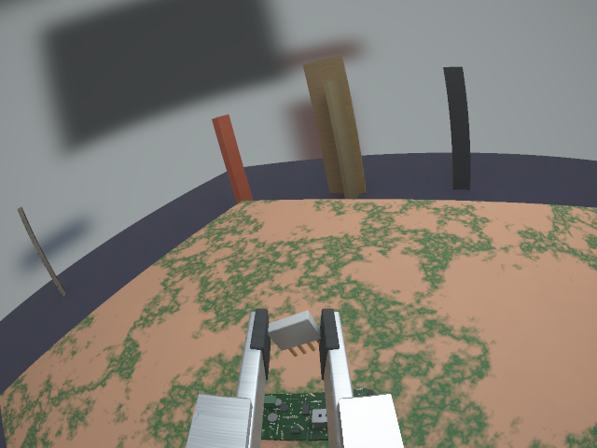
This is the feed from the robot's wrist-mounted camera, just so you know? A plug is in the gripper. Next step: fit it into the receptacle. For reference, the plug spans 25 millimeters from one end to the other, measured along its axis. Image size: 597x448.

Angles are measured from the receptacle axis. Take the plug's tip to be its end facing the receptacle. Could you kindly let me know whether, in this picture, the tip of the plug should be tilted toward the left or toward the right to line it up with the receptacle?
The tip should be tilted toward the left.
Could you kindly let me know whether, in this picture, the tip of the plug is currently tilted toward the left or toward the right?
The tip is tilted toward the right.
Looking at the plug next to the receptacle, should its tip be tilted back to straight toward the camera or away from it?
Its tip should be tilted back away from the camera.
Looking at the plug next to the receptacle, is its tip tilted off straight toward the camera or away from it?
Its tip is tilted off toward the camera.
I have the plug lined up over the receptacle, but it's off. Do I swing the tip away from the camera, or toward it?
Away from the camera.
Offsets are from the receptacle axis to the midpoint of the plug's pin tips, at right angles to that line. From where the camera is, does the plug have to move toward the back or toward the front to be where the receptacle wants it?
front
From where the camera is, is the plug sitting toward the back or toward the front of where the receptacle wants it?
back
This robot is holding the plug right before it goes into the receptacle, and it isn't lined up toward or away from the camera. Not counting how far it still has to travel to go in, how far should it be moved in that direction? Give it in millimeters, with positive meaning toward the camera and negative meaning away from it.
+3.6 mm
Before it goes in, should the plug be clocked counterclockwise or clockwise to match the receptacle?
clockwise
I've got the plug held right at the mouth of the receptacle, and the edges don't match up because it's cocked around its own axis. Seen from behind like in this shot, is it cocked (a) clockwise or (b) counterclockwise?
b
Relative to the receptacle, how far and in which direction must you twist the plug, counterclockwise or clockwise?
Twist it 4.9° clockwise.
